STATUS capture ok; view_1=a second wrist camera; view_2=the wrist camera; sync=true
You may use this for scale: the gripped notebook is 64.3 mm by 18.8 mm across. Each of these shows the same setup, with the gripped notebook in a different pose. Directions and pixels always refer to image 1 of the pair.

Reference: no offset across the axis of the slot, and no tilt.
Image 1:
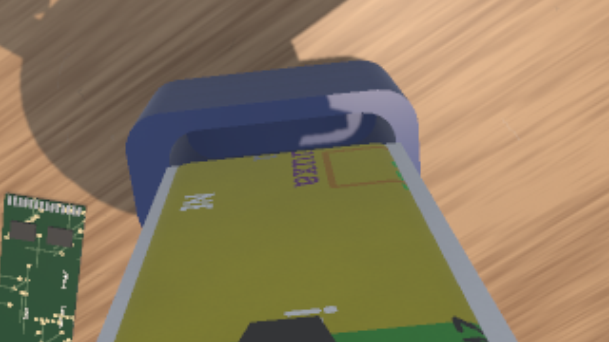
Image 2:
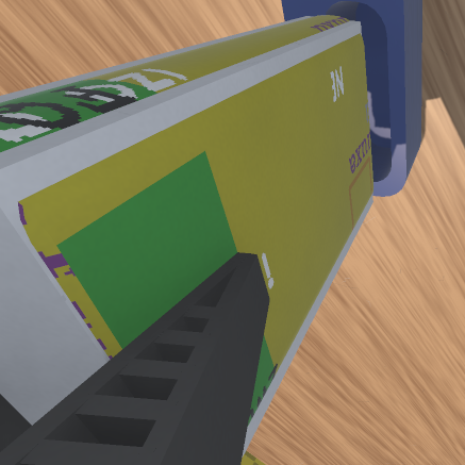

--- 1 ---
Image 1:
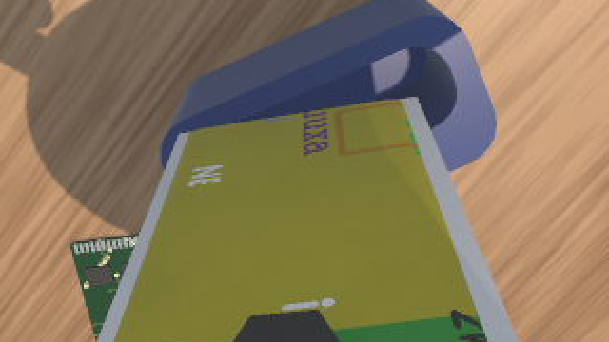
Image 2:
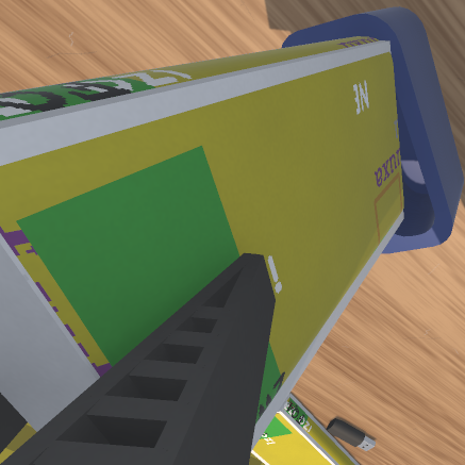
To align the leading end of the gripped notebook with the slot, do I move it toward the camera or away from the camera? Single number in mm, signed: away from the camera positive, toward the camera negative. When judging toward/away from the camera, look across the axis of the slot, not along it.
-3
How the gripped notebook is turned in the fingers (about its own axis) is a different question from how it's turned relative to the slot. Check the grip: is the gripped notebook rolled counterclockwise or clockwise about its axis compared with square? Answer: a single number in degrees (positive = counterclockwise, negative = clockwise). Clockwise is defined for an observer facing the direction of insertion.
4
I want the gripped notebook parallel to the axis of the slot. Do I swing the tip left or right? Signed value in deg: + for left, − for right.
2
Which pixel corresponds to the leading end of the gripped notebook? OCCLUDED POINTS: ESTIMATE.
(298, 144)
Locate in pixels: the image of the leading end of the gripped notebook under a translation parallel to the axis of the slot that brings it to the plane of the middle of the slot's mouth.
(298, 141)
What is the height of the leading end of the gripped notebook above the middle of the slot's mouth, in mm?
3 mm

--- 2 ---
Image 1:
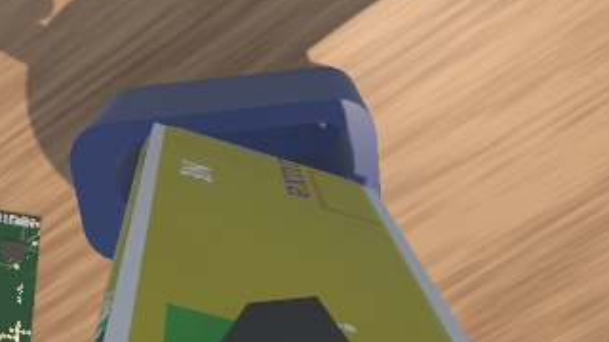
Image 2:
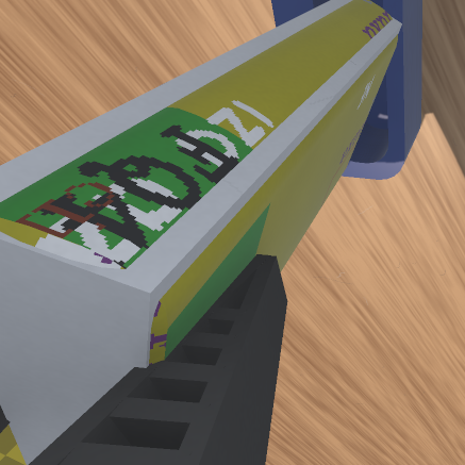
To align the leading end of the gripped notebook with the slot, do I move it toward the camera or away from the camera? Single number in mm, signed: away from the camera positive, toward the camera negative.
1
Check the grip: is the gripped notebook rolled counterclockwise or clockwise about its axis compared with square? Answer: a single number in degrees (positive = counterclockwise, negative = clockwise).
-26
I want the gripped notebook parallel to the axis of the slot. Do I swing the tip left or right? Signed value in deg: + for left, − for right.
-5
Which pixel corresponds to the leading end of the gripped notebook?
(256, 184)
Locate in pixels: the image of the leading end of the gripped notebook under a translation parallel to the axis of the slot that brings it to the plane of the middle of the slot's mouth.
(256, 170)
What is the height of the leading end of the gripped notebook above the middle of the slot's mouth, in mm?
11 mm
